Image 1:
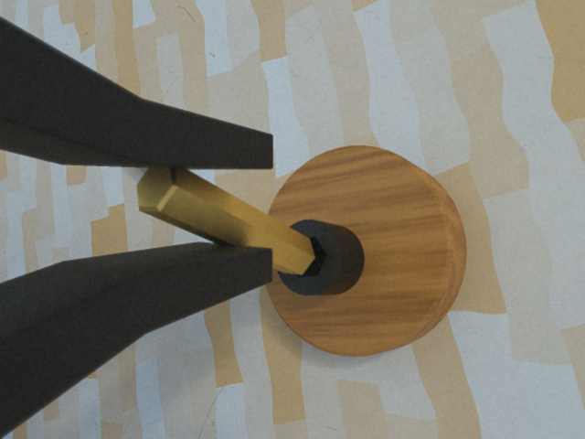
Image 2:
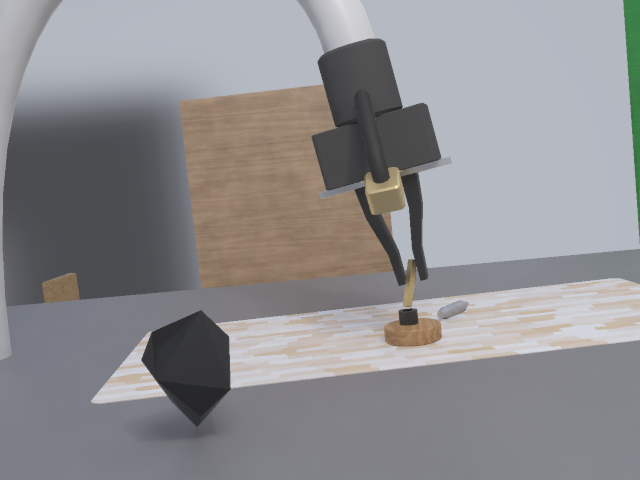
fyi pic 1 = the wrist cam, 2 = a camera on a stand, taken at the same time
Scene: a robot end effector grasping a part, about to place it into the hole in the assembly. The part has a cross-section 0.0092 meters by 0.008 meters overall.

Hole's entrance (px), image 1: [307, 257]
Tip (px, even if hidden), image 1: [298, 256]
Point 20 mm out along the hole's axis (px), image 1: [253, 251]
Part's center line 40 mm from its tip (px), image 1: [164, 190]
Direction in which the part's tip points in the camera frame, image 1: [0.52, 0.31, 0.79]
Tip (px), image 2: [407, 306]
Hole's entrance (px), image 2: [407, 310]
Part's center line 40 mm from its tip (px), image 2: [412, 262]
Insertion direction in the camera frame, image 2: [0.10, 0.99, 0.08]
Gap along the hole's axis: 4 mm
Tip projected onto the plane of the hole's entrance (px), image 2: [407, 310]
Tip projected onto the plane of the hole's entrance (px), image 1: [306, 257]

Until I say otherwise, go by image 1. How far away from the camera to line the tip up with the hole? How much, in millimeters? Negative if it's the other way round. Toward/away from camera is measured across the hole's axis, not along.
0

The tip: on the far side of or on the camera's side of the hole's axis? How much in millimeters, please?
0 mm

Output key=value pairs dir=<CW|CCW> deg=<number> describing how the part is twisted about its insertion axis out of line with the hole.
dir=CW deg=10

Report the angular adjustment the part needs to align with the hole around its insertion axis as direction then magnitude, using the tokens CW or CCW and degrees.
CCW 10

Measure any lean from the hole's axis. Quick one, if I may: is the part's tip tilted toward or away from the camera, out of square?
Toward

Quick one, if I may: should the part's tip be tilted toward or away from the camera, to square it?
Away
